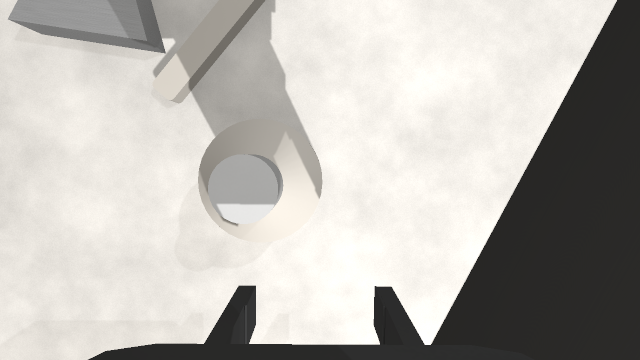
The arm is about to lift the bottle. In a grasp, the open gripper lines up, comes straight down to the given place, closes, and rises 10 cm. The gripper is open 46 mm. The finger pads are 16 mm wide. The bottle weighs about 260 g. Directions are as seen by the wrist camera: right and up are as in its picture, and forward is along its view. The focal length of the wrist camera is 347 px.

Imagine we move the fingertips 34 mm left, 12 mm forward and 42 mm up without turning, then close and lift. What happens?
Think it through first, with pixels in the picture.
Open fingertips: (180, 195) and (289, 196)
Their height above the table: 133 mm
Way in: clear.
The fingers overlap it by 9 mm from their tips.
Width at the pads: 27 mm
Once gripped, the pads press on it head-on.
Weight: about 260 g
Center of mass: (270, 176), 4 mm horizontally from the middle of where it's gripped
The pads can hold that.
Answer: It's held firmly, and lifts cleanly.

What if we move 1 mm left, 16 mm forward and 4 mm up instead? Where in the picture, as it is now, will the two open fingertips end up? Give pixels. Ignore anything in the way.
(261, 283) and (366, 284)
